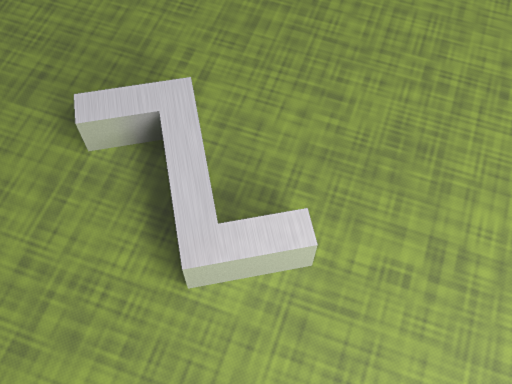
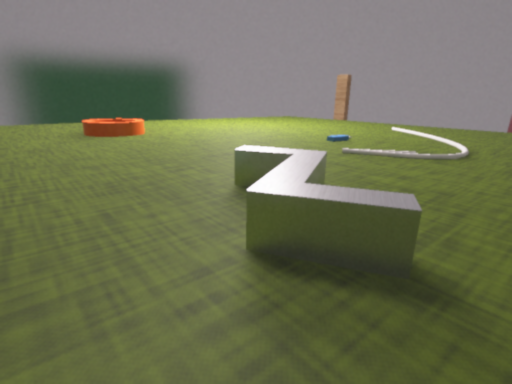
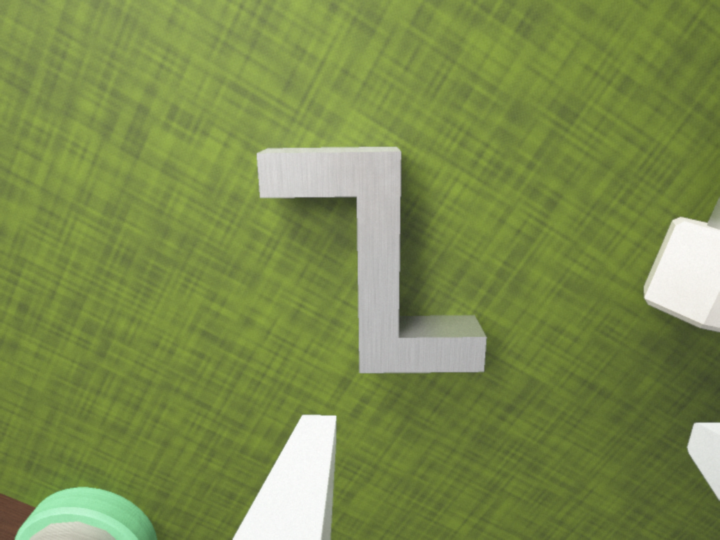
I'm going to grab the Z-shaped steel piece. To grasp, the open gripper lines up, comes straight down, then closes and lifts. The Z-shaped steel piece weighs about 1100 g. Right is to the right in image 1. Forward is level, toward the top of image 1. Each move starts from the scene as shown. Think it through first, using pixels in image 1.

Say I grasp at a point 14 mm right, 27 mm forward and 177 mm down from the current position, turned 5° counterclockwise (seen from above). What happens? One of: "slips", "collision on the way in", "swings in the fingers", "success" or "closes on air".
Open fingertips: (125, 188) and (243, 162)
Their height above the table: 12 mm
Way in: clear.
The fingers overlap it by 17 mm from their tips.
Width at the pads: 21 mm
Once gripped, the pads press on it head-on.
Weight: about 1100 g
Center of mass: (189, 177), 4 mm horizontally from the middle of where it's gripped
The pads can hold that.
Answer: success

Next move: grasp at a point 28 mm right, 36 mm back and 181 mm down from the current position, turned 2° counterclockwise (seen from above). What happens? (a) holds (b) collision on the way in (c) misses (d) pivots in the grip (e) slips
Open fingertips: (139, 292) and (269, 267)
Their height above the table: 8 mm
Way in: a finger hits the Z-shaped steel piece at (279, 246).
Answer: b

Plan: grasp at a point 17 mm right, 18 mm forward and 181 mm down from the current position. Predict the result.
Open fingertips: (130, 199) and (250, 182)
Their height above the table: 8 mm
Way in: clear.
The fingers overlap it by 21 mm from their tips.
Width at the pads: 21 mm
Once gripped, the pads press on it head-on.
Weight: about 1100 g
Center of mass: (189, 177), 5 mm horizontally from the middle of where it's gripped
The pads can hold that.
Answer: It's held firmly, and lifts cleanly.

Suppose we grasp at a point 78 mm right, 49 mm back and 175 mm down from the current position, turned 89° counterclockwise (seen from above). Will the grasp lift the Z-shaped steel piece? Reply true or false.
Open fingertips: (288, 239) and (314, 370)
Their height above the table: 14 mm
Way in: a finger hits the Z-shaped steel piece at (283, 219).
Answer: false

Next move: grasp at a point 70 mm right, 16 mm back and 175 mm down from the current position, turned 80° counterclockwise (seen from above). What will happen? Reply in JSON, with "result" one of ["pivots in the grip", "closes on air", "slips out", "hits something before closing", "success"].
Open fingertips: (285, 304) and (283, 184)
Their height above the table: 14 mm
Way in: clear.
The fingers overlap it by 15 mm from their tips.
Width at the pads: 24 mm
Once gripped, the pads press on it about 10° from head-on.
Weight: about 1100 g
Center of mass: (189, 177), 66 mm horizontally from the middle of where it's gripped
That's more twist than the pads can resist.
Answer: {"result": "pivots in the grip"}
